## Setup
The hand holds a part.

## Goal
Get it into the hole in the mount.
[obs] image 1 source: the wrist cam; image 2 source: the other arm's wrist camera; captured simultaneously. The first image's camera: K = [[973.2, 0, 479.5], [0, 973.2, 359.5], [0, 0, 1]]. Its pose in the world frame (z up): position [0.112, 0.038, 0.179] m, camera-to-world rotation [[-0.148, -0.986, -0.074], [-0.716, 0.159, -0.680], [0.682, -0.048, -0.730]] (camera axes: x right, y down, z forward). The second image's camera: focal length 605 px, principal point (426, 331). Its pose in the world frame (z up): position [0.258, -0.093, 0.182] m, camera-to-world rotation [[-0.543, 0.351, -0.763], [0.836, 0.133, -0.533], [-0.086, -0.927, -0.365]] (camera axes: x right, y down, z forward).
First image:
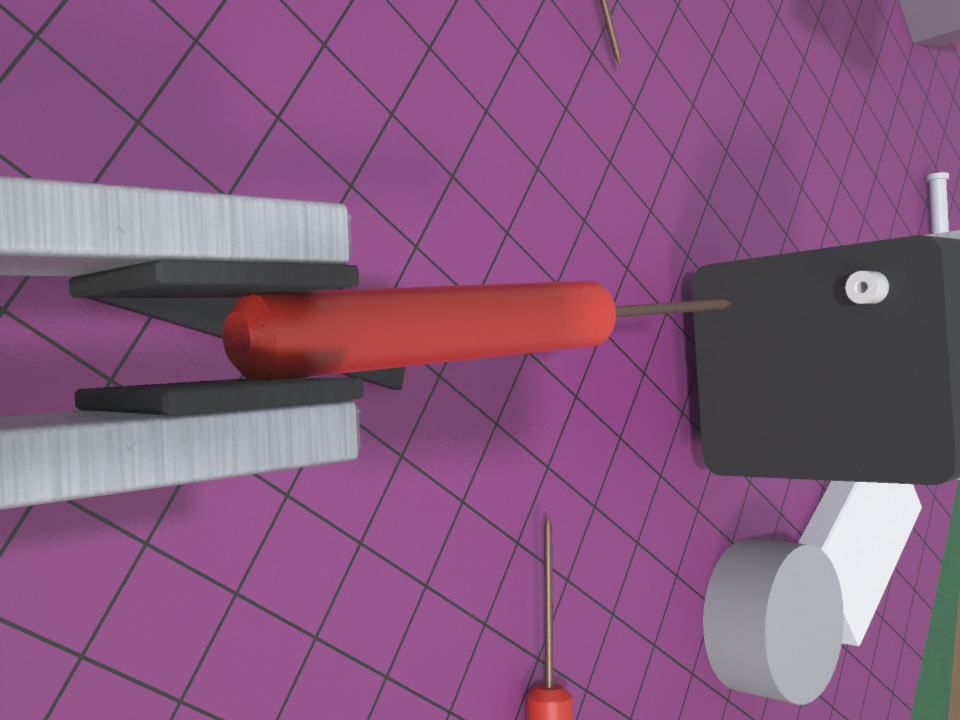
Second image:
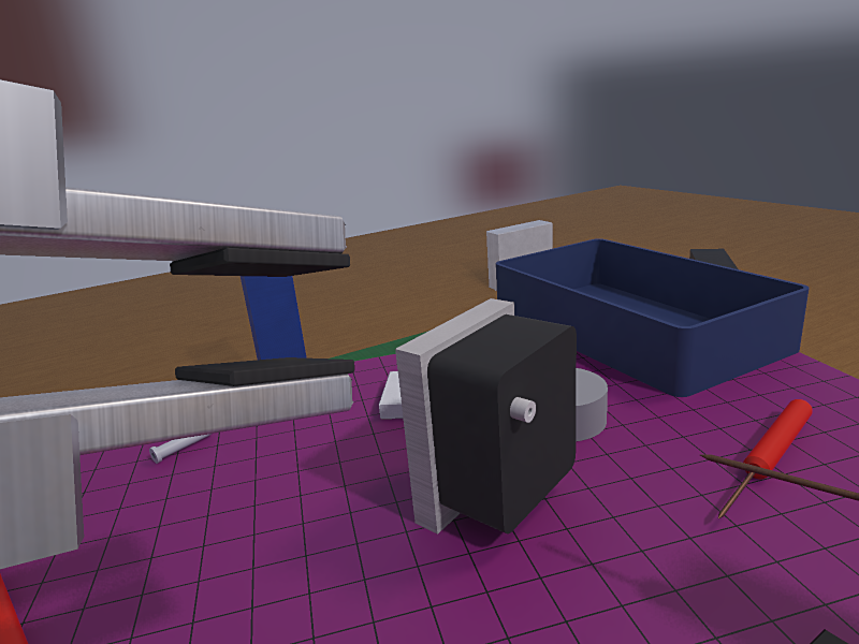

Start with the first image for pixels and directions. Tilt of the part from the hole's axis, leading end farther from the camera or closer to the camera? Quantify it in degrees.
Farther, 0.2 deg
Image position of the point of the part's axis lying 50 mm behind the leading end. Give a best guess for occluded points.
(541, 317)
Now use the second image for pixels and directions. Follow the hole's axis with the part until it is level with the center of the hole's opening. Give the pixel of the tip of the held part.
(535, 408)
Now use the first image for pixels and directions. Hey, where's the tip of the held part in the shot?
(730, 303)
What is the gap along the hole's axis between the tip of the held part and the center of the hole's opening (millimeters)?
51 mm
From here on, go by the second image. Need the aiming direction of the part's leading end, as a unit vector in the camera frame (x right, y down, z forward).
[-0.79, -0.16, 0.59]
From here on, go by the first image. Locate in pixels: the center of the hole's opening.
(861, 287)
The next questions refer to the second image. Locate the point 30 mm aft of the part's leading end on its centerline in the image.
(828, 489)
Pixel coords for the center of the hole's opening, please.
(530, 411)
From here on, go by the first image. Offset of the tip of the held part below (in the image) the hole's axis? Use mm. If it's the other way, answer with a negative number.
3
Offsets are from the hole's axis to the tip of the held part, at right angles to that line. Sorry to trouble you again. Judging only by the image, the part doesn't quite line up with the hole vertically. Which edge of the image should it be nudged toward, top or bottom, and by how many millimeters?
Top, 3 mm
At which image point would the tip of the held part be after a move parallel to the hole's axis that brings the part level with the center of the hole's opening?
(861, 302)
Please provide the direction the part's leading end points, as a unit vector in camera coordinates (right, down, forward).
[0.73, -0.08, 0.68]
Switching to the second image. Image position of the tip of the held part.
(699, 454)
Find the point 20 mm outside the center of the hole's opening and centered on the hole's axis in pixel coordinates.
(588, 428)
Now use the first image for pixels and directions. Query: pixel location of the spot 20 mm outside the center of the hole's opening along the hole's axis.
(815, 286)
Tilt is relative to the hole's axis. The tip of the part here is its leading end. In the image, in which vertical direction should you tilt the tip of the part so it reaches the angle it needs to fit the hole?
Down
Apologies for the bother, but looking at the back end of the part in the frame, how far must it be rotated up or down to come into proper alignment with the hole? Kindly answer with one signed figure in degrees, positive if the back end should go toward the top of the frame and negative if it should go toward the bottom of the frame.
+2.0°
